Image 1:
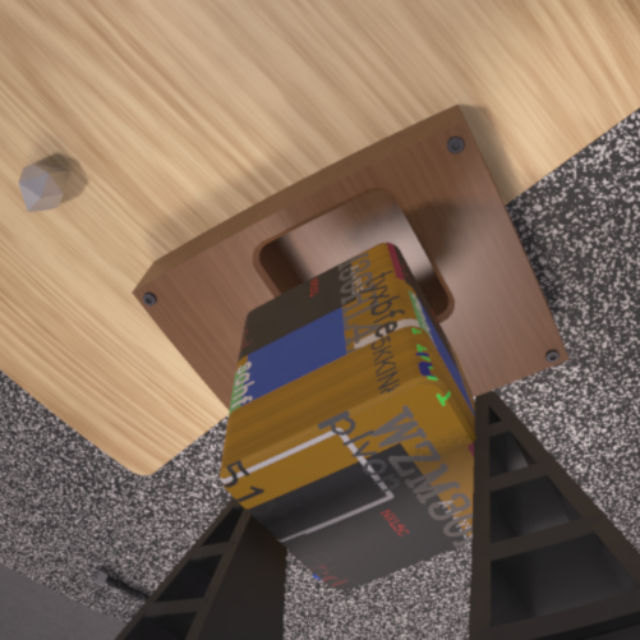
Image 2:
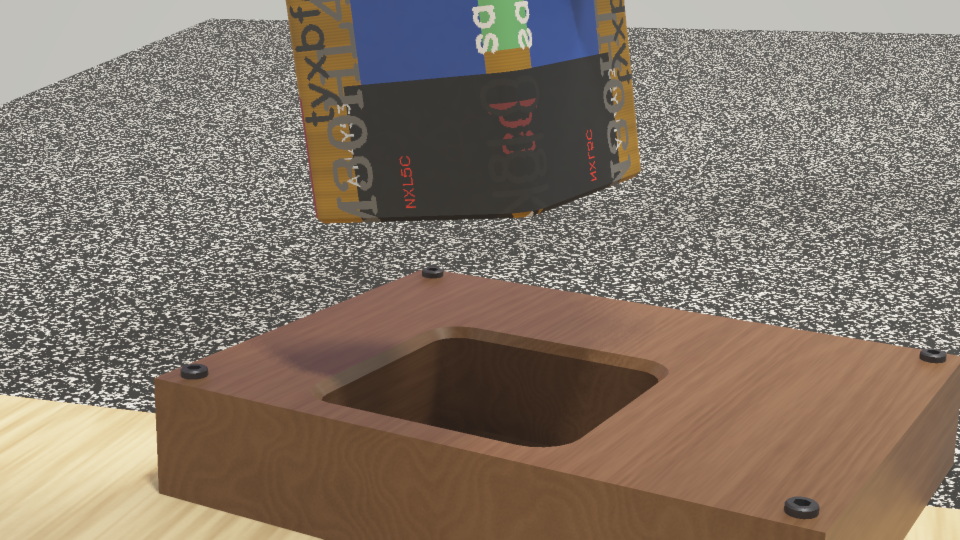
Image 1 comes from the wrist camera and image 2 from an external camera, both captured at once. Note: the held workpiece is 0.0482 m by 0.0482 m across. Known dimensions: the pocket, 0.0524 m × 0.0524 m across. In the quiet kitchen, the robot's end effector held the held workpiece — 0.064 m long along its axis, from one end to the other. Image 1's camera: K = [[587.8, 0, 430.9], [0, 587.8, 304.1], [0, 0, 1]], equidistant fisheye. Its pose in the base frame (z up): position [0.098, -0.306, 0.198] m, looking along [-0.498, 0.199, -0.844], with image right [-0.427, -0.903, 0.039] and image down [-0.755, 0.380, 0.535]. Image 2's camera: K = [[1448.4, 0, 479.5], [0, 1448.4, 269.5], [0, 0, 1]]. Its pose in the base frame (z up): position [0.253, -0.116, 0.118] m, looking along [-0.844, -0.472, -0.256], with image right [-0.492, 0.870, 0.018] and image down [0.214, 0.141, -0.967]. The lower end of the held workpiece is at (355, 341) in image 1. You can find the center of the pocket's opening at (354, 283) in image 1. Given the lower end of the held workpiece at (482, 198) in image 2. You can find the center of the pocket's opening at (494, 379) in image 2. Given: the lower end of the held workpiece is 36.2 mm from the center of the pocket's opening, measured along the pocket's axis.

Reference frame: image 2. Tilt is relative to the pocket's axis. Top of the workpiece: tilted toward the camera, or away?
Away
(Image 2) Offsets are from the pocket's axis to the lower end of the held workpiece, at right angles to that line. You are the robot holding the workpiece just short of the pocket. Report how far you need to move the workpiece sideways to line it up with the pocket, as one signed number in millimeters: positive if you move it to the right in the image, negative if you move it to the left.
+3 mm
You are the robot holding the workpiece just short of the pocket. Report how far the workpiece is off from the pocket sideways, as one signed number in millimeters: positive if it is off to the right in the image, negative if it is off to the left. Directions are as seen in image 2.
-3 mm
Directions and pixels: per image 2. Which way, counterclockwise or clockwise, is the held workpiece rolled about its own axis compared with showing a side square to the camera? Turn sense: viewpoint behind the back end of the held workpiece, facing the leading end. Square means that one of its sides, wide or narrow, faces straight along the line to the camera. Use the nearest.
Clockwise
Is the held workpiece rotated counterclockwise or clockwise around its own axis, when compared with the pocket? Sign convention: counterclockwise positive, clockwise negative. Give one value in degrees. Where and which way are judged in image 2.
-1
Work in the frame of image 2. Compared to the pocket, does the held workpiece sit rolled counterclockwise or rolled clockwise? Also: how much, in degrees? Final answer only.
Clockwise, 1°
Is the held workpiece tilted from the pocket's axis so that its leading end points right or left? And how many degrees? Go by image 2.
Right, 8°
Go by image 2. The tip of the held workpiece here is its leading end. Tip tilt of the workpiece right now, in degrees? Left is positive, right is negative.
-8°
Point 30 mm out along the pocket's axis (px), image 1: (347, 333)
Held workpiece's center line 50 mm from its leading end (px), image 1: (371, 459)
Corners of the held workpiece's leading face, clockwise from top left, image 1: (244, 316), (390, 239), (457, 363), (326, 426)
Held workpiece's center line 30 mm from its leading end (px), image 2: (464, 41)
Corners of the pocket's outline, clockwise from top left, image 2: (307, 393), (448, 325), (668, 366), (553, 448)
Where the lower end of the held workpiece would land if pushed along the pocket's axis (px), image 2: (479, 377)
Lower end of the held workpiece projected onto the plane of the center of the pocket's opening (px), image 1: (362, 279)
